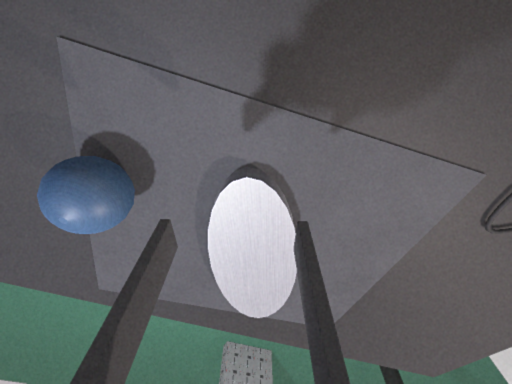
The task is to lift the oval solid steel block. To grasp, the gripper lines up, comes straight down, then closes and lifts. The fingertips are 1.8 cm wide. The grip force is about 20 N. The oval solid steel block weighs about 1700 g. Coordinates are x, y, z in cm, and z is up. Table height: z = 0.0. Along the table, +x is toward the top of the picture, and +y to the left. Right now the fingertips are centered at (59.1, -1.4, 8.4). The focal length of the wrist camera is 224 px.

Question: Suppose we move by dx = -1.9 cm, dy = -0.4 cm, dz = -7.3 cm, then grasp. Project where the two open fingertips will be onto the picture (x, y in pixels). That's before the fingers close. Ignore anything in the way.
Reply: (214, 182) and (284, 183)

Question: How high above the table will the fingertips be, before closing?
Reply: 1.1 cm

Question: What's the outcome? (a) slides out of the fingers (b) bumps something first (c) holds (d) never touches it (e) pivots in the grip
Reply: a

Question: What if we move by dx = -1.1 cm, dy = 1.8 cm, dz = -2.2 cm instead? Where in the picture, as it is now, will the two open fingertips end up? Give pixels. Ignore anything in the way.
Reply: (159, 218) and (255, 219)

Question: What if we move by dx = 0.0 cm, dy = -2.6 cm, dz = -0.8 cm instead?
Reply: (234, 220) and (347, 222)
